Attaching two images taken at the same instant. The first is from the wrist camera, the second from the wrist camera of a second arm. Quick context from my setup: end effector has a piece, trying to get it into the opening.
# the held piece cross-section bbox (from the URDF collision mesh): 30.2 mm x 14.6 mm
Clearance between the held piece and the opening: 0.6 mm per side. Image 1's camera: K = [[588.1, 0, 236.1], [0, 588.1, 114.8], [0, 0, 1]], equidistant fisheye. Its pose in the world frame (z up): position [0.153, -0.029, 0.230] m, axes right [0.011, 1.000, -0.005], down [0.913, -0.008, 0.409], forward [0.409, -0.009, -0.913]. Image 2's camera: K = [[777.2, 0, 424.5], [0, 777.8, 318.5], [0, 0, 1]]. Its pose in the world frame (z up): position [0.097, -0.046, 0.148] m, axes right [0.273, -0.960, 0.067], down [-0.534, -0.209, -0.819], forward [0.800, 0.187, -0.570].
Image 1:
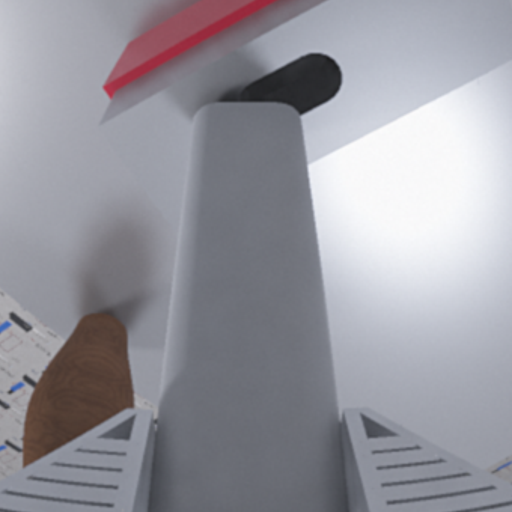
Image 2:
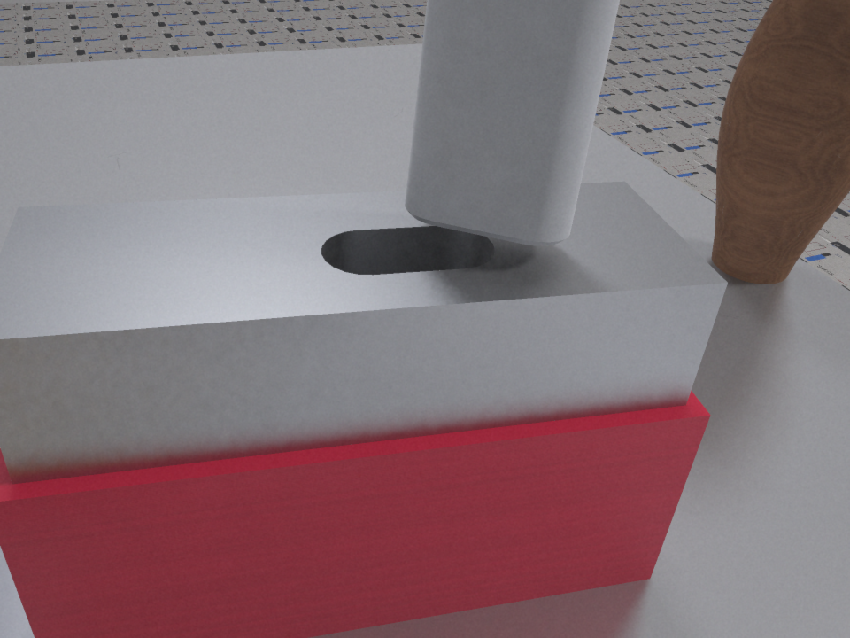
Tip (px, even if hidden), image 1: (247, 122)
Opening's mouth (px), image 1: (289, 92)
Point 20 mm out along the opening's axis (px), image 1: (296, 122)
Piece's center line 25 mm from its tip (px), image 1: (247, 179)
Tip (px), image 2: (485, 224)
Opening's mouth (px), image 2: (409, 248)
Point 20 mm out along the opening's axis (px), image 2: (416, 142)
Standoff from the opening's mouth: 3.7 mm
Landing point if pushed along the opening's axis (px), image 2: (483, 242)
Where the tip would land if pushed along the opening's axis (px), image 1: (247, 117)

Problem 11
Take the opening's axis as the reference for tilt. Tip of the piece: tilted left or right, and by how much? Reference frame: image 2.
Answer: Left by 2°

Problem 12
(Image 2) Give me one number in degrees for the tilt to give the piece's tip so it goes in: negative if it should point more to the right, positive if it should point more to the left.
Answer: -2°

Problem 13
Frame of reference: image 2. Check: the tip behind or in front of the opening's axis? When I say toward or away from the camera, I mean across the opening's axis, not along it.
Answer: Behind

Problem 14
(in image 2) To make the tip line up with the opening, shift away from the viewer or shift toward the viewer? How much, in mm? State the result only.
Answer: 4.9 mm toward

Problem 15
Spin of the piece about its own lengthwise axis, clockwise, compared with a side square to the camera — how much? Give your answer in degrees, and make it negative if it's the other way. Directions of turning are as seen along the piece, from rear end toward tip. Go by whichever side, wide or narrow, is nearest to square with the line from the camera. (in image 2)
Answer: 9

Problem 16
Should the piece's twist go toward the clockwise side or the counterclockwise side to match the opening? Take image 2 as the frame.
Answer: counterclockwise

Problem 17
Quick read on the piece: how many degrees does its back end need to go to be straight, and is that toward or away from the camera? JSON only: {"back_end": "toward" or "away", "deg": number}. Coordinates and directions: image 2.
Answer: {"back_end": "toward", "deg": 8}

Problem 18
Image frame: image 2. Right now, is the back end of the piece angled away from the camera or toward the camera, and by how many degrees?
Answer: Away from the camera, 8 degrees
